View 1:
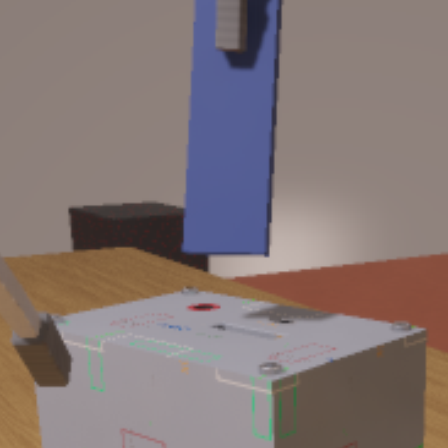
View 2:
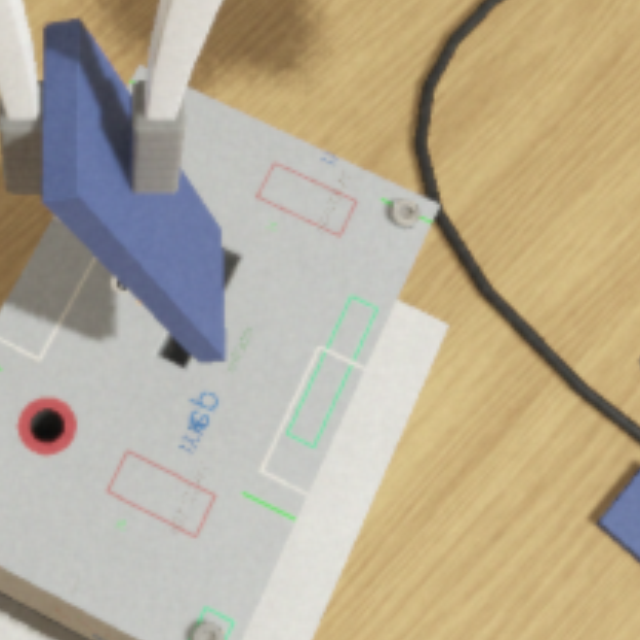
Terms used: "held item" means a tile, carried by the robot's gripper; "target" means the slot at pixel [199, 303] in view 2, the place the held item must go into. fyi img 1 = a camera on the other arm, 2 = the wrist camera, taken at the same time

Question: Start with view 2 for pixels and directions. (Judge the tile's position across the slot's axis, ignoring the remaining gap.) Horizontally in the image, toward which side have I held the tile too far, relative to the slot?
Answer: The right.

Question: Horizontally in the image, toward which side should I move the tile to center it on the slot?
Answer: The left.

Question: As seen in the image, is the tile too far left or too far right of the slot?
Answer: Too far right

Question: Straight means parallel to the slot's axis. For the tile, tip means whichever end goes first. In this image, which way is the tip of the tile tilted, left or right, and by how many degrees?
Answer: Right, 18 degrees

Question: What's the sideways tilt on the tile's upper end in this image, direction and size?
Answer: Left, 18°

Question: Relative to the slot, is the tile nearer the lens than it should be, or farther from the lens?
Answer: Nearer

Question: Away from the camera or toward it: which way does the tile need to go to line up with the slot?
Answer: away

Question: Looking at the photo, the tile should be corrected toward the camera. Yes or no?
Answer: No

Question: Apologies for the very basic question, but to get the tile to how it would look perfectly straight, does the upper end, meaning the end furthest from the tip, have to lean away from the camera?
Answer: Yes

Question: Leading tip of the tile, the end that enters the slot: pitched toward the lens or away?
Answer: Away

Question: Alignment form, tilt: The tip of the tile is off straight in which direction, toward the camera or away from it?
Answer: The tip is off straight by 5° away from the camera.

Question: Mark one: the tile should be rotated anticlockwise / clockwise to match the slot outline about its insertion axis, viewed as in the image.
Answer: clockwise
